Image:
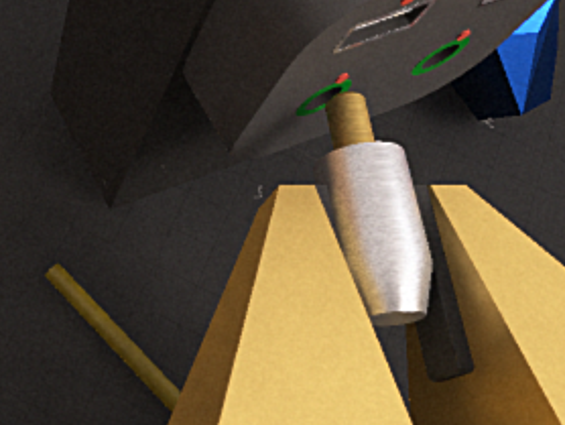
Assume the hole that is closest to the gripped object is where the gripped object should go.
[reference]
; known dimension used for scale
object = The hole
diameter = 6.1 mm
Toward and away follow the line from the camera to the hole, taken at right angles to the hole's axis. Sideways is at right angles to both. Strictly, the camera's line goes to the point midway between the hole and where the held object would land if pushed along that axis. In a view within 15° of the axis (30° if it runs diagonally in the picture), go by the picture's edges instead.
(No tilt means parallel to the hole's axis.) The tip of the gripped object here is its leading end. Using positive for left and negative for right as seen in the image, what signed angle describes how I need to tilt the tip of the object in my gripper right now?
17°
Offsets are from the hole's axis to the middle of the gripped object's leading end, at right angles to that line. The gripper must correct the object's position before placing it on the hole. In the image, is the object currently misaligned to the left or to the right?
To the right
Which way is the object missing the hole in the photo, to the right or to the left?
It's missing it to the right.
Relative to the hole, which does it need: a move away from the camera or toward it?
away
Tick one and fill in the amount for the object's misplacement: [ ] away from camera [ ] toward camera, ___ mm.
Toward camera, 3 mm
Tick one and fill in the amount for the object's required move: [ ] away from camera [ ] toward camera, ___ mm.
Away from camera, 3 mm
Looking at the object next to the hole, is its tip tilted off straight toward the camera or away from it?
Its tip is tilted off away from the camera.
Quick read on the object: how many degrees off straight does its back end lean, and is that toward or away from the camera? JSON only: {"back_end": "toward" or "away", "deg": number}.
{"back_end": "toward", "deg": 14}
